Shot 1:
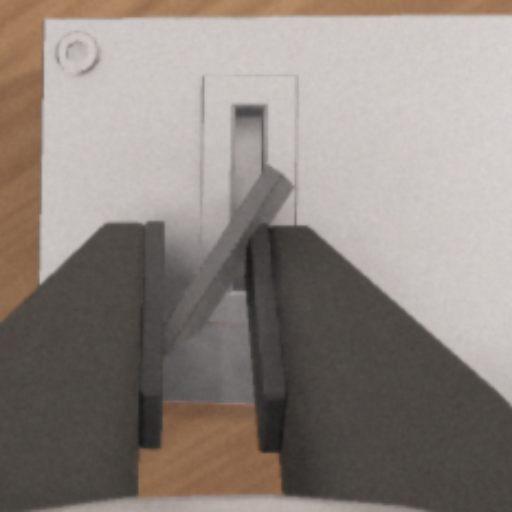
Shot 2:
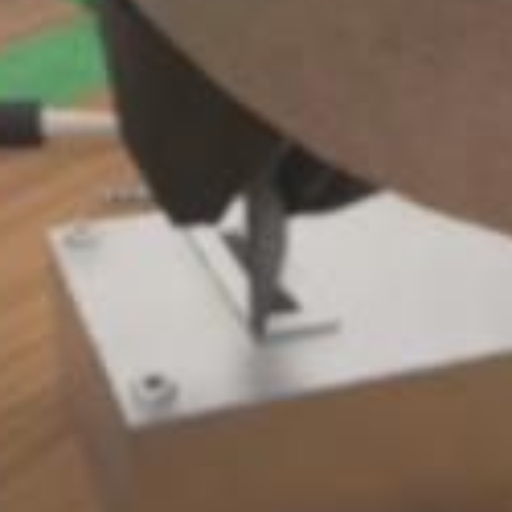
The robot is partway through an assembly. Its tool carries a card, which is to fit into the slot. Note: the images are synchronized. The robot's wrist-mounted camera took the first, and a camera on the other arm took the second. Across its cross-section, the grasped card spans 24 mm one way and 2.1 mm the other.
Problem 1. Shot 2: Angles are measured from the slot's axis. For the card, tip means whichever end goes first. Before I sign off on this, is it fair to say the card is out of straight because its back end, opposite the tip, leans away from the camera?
No

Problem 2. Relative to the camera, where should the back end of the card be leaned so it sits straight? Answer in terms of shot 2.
Away from the camera

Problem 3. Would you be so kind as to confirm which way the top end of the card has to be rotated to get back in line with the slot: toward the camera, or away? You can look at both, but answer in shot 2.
Away

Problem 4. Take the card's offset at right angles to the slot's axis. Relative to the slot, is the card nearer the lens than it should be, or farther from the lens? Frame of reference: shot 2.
Nearer

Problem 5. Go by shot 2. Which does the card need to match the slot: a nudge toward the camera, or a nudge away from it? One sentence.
It needs a nudge away from the camera.

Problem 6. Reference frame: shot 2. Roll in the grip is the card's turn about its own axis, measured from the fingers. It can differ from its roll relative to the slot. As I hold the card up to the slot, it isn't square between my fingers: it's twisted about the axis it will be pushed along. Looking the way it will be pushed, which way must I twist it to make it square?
Counterclockwise

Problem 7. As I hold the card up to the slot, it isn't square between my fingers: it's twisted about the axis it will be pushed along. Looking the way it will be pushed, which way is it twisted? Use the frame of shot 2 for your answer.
Clockwise

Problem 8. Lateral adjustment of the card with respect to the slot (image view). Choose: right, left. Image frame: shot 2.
Left

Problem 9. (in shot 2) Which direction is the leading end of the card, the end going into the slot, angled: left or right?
right

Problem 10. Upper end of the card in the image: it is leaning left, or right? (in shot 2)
left

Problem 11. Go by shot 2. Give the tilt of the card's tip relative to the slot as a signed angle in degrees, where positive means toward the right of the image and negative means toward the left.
+4.7°

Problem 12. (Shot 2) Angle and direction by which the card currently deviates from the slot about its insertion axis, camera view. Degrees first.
31.9° clockwise

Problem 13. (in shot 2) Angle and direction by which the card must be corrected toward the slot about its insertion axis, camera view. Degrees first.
31.9° counterclockwise

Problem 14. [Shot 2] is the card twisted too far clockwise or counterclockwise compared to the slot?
clockwise
